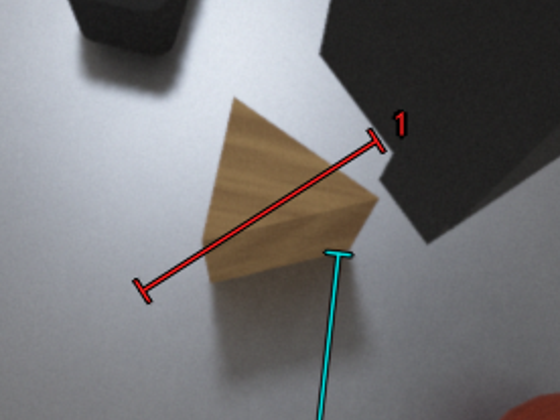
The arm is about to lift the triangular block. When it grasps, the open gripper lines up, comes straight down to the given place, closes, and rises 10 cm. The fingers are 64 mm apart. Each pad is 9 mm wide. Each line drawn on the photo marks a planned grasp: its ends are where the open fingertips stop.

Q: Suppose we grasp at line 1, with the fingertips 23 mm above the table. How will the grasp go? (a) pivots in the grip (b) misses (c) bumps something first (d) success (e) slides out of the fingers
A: d
